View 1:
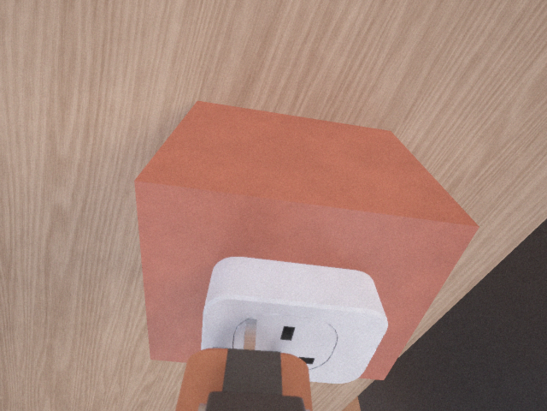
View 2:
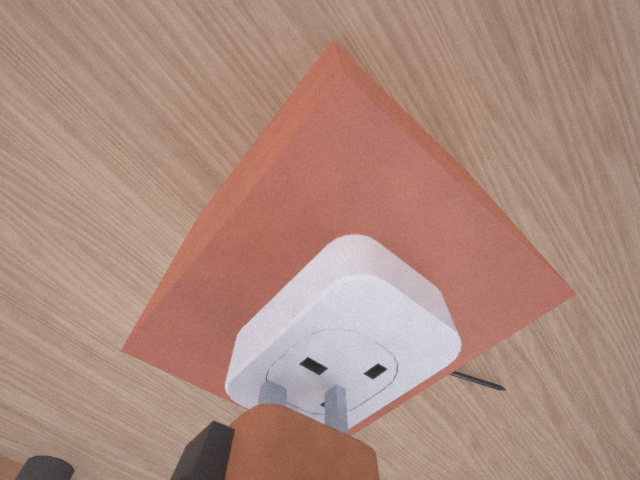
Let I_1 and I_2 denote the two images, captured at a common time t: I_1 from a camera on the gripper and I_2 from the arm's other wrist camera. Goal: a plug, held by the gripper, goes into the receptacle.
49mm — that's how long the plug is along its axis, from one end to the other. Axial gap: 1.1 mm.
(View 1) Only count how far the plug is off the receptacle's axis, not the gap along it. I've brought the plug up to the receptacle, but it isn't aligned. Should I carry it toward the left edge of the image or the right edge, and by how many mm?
The right edge, 14 mm

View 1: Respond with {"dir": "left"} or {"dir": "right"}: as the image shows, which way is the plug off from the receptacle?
{"dir": "left"}

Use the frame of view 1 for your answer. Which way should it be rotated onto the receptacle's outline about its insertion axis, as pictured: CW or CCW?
CW

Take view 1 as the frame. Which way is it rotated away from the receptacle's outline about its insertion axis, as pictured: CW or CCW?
CCW

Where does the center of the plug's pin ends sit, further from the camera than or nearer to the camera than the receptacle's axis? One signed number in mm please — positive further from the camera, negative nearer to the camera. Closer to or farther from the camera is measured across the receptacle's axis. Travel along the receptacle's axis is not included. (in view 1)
-6
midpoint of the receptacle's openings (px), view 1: (284,344)
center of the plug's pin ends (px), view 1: (249,337)
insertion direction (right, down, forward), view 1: [0.00, -0.54, 0.84]
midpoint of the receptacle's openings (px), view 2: (331,376)
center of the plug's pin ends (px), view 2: (292,395)
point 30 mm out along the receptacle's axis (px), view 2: (334,473)
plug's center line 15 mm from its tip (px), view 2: (289,438)
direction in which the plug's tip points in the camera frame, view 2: [0.00, -0.54, 0.84]
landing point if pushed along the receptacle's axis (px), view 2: (292,392)
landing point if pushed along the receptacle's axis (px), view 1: (249,334)
